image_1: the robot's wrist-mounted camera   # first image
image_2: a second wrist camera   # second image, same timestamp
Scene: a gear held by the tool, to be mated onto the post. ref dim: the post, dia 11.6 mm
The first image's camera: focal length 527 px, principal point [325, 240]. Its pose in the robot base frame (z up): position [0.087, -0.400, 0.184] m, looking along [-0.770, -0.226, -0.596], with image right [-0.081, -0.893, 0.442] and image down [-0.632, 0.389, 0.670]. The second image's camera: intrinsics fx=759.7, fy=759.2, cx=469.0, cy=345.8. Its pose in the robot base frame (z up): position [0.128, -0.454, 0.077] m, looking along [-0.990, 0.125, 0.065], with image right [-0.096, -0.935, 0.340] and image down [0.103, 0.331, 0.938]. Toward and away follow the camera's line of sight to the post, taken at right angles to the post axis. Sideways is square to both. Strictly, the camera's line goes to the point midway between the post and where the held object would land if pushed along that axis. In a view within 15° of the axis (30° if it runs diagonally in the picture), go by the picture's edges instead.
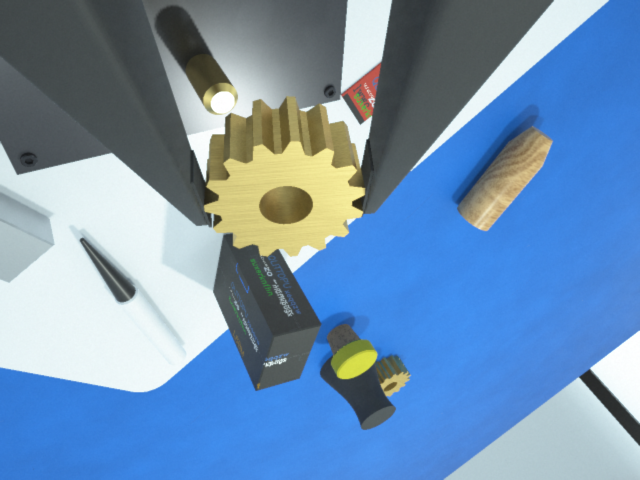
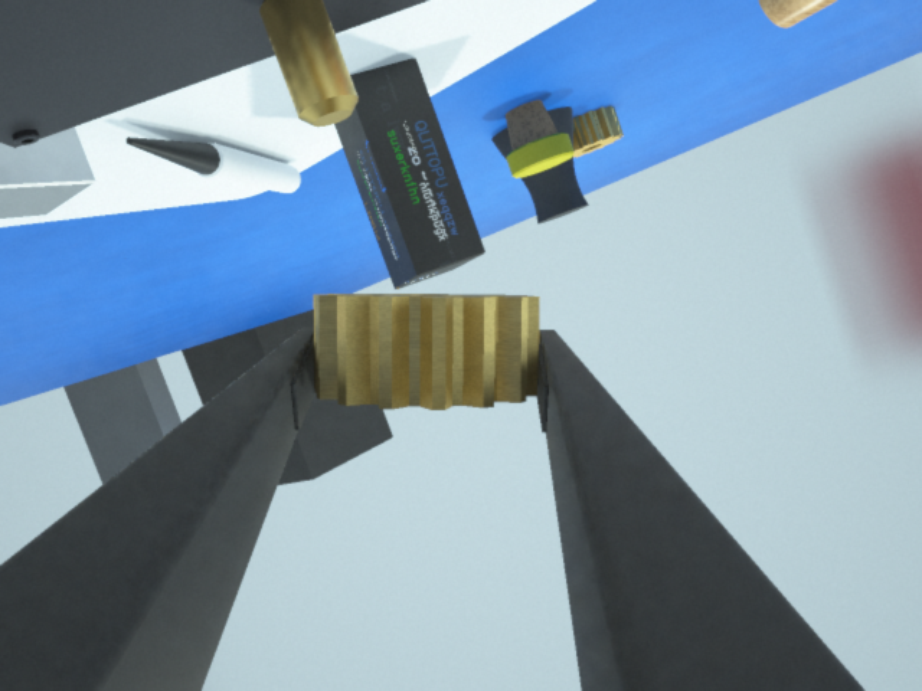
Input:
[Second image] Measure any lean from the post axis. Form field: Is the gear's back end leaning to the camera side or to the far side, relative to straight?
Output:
The back end leans 2° to the far side.
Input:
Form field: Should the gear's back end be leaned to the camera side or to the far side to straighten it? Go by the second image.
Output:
The back end should be leaned 2° to the camera side.
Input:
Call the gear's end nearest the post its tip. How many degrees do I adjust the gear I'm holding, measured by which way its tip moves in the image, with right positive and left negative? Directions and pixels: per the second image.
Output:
-20°
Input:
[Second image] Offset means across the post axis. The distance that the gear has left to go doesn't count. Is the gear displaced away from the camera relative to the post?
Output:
No
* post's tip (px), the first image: [222, 102]
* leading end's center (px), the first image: [282, 160]
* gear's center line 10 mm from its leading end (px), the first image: [284, 184]
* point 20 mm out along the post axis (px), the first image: [244, 136]
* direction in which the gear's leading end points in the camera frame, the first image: [-0.10, -0.75, 0.65]
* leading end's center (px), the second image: [427, 295]
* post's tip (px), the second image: [332, 118]
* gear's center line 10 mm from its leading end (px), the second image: [427, 348]
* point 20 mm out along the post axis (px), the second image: [370, 221]
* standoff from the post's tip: 36.6 mm
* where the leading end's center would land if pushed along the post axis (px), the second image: [358, 106]
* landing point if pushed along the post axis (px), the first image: [238, 94]
